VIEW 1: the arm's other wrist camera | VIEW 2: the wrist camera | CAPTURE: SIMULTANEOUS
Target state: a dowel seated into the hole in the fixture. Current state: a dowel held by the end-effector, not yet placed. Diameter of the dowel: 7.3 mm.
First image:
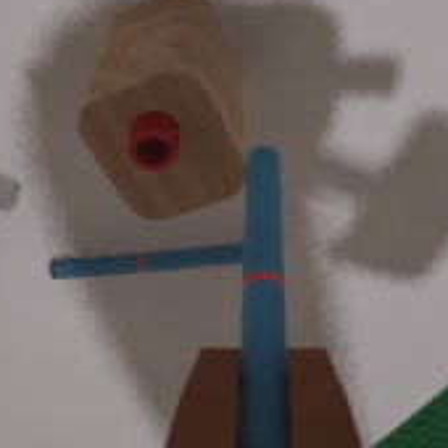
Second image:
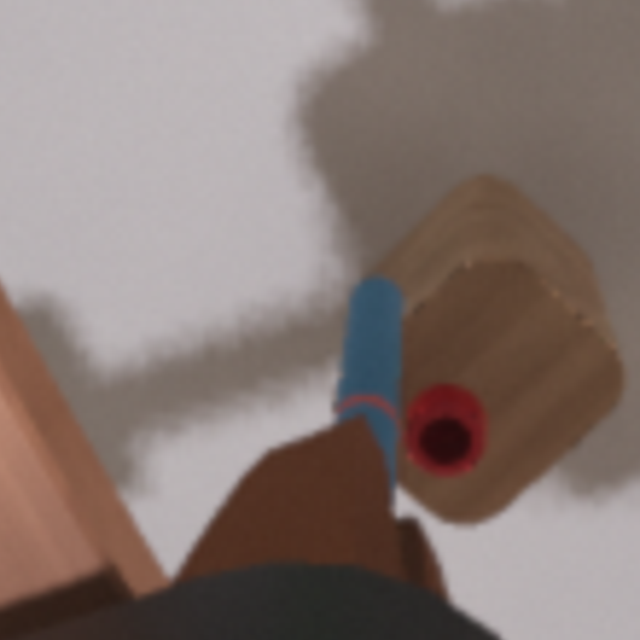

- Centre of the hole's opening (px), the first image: [152, 151]
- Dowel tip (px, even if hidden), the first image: [263, 156]
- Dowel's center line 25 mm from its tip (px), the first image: [263, 233]
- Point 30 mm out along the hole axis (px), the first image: [141, 245]
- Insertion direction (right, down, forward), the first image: [-0.06, -0.56, 0.83]
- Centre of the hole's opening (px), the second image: [445, 441]
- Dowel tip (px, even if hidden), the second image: [376, 299]
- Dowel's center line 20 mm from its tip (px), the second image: [371, 357]
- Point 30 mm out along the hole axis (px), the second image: [445, 536]
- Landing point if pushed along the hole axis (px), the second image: [377, 293]
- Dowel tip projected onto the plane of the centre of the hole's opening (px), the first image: [262, 149]
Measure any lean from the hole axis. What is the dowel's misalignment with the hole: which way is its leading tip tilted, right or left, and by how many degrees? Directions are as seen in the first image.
Right, 3 degrees
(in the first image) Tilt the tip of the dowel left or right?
Left
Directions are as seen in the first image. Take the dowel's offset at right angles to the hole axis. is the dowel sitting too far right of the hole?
yes
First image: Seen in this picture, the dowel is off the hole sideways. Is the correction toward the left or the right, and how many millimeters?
Toward the left, 24.4 mm
